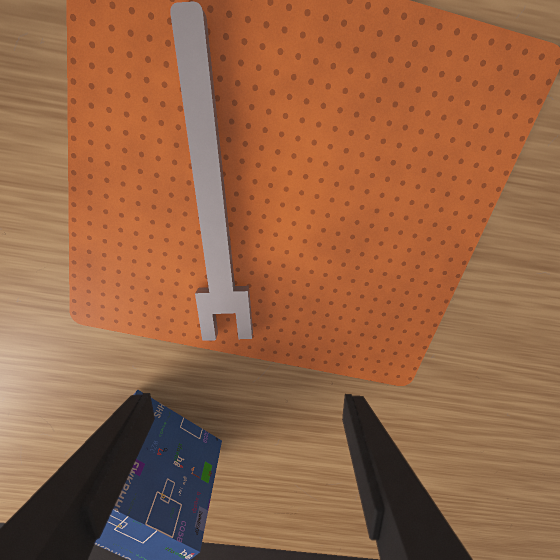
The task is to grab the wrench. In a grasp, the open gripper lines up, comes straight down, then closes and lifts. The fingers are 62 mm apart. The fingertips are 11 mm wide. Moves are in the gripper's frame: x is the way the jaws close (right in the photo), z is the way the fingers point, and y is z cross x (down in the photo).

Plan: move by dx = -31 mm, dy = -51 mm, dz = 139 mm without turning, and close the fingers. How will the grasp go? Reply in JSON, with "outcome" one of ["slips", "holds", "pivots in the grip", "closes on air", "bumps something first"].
{"outcome": "holds"}

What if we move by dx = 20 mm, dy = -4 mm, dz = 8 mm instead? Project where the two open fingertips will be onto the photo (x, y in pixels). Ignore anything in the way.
(216, 379) and (396, 379)

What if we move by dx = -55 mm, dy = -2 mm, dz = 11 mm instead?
(10, 377) and (184, 377)

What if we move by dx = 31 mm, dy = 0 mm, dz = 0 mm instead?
(247, 405) and (437, 406)

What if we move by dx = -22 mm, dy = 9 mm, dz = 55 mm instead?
(151, 338) and (277, 339)
